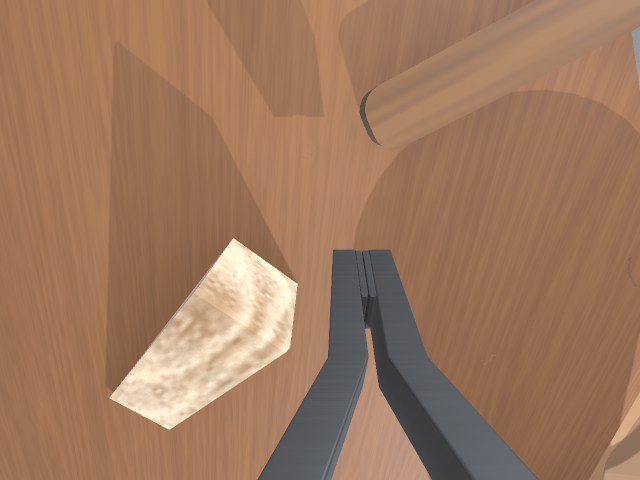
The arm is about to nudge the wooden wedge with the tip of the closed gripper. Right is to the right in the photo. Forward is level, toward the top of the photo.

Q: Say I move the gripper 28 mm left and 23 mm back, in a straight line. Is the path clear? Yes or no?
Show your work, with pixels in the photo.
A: Path of the gripper's tip: [359, 267] to [262, 339]
Height above the table: 30 mm to 30 mm
After 16 mm, a finger hits the wooden wedge at [284, 344].
Answer: No
